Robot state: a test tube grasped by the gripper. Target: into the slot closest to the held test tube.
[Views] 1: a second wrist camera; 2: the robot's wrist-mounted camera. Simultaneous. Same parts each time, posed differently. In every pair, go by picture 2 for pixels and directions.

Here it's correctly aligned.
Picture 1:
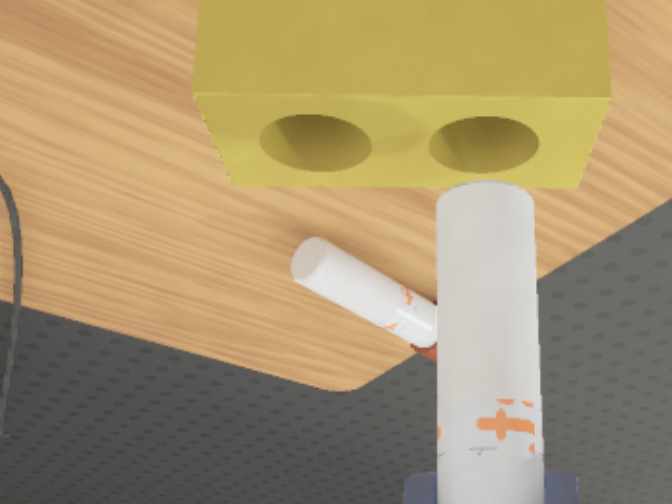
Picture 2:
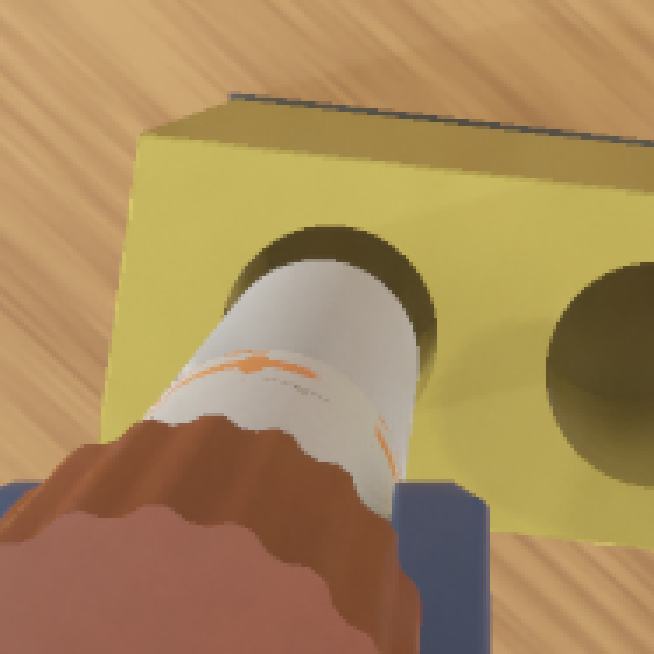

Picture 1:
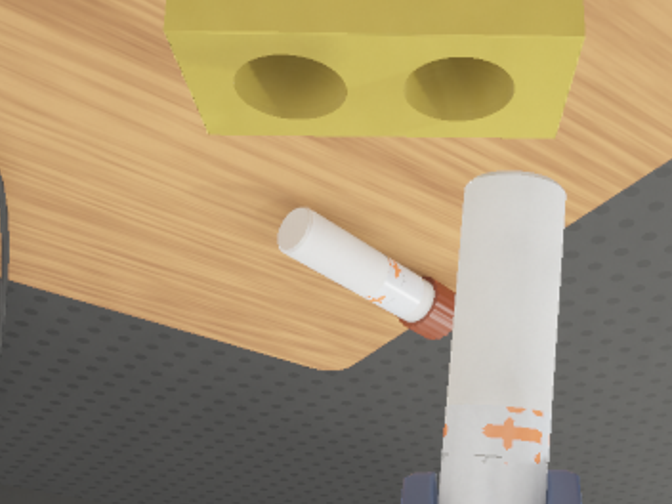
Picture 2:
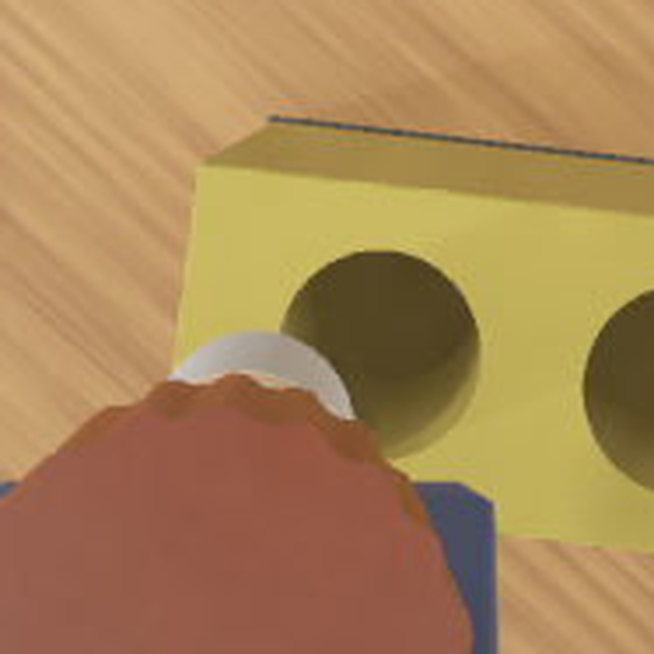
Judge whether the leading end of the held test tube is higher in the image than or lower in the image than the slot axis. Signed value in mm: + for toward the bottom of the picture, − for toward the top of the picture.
2.5
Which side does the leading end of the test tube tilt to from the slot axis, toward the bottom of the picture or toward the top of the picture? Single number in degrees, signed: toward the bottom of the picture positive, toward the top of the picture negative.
7
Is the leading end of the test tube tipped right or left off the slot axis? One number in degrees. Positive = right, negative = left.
-6
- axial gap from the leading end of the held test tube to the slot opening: 20.9 mm

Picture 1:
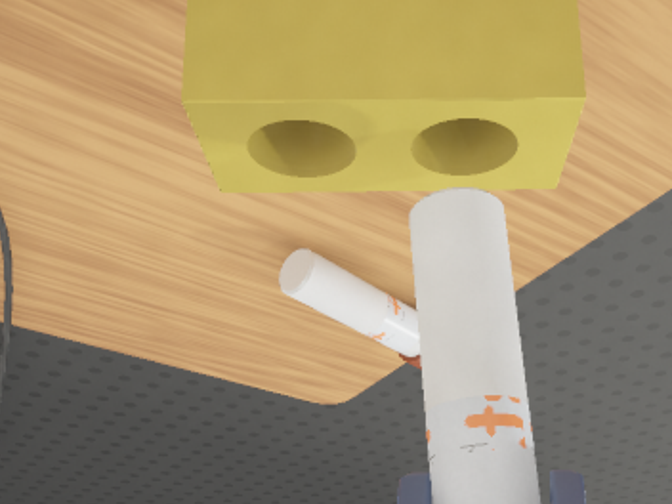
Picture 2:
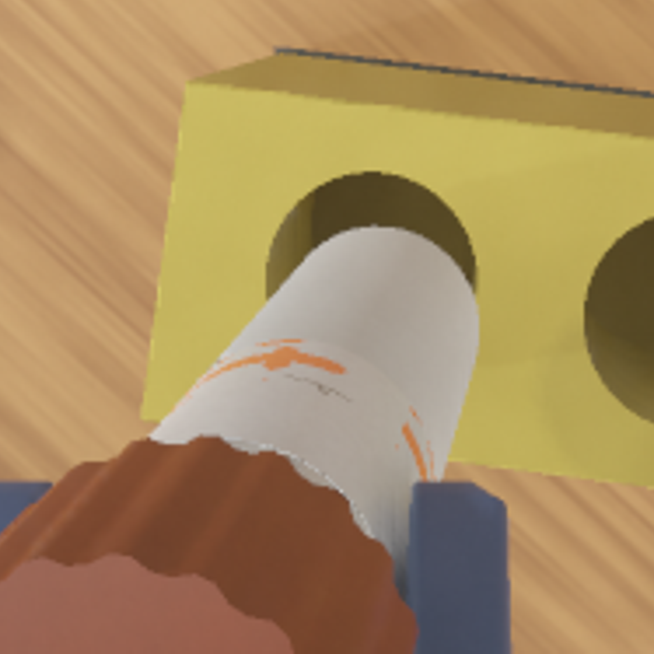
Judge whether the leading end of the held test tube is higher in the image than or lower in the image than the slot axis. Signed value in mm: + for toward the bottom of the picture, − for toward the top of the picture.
1.4
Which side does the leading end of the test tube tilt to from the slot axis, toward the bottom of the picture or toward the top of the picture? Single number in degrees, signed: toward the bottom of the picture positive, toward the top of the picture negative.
-2
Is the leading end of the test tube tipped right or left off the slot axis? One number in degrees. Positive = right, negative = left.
3
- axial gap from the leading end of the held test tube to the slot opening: 13.2 mm

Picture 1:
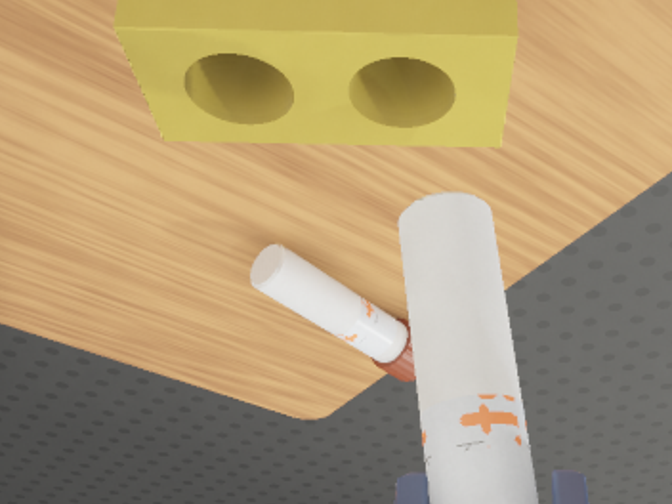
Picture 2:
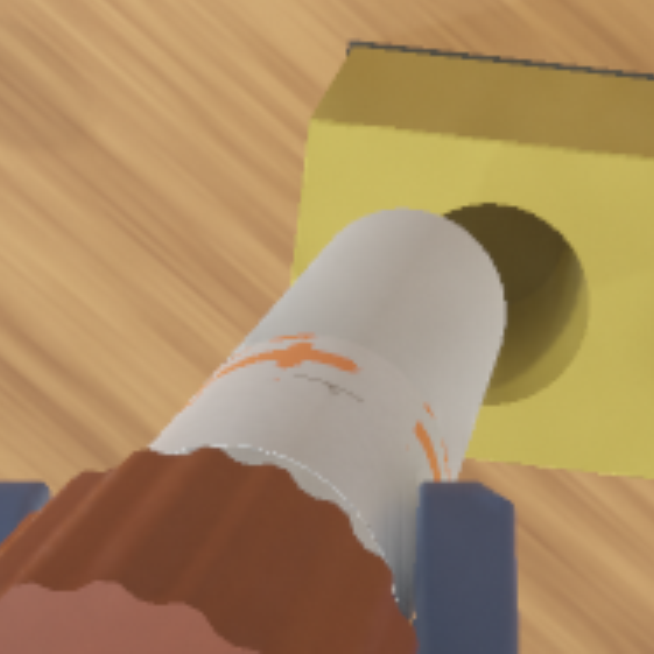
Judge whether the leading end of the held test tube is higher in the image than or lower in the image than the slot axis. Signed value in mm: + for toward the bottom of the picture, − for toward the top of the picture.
-6.0
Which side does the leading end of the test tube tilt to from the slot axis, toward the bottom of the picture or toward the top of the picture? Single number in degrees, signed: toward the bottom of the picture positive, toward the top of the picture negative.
0
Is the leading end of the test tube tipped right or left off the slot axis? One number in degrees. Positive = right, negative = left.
7
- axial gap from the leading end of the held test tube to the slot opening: 22.6 mm

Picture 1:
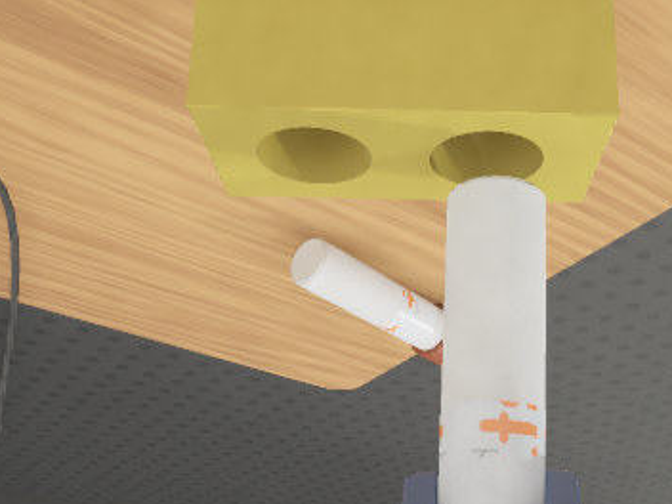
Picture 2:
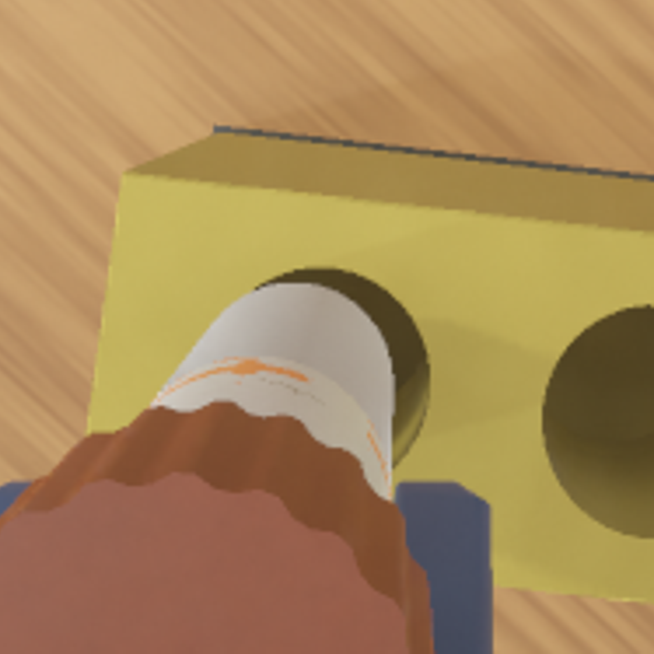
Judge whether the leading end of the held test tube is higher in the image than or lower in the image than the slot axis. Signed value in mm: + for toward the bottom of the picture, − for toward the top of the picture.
-1.1
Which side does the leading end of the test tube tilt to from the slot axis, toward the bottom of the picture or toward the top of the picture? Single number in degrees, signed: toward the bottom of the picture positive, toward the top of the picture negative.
1
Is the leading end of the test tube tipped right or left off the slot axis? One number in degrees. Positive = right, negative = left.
-2
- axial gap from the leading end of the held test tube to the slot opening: 6.2 mm

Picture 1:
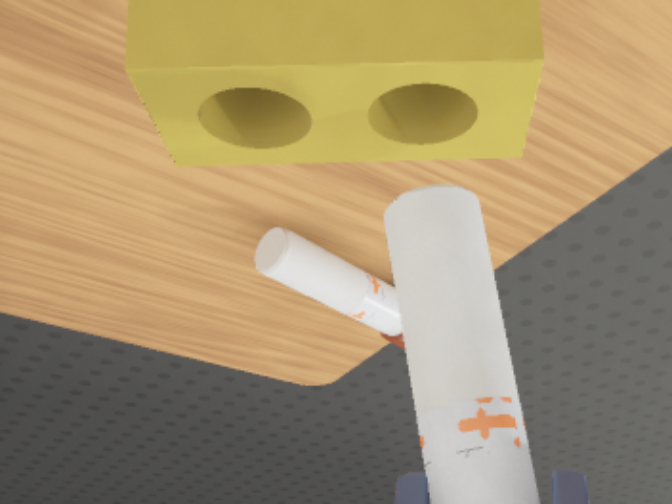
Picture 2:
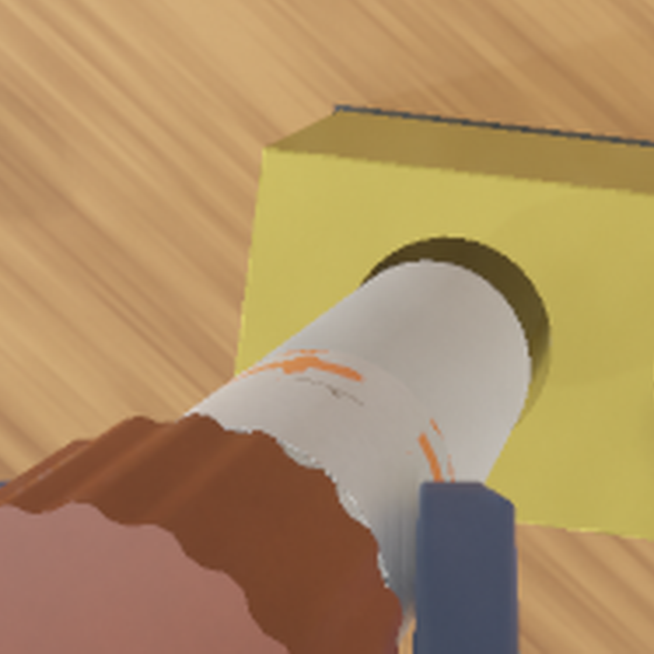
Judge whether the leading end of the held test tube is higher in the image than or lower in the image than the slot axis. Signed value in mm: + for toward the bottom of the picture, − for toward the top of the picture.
-1.8
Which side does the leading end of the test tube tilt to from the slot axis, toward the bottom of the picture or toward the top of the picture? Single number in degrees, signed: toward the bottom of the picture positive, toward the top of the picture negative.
0
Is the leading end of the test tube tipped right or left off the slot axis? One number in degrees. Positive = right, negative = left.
7
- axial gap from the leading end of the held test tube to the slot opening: 17.1 mm
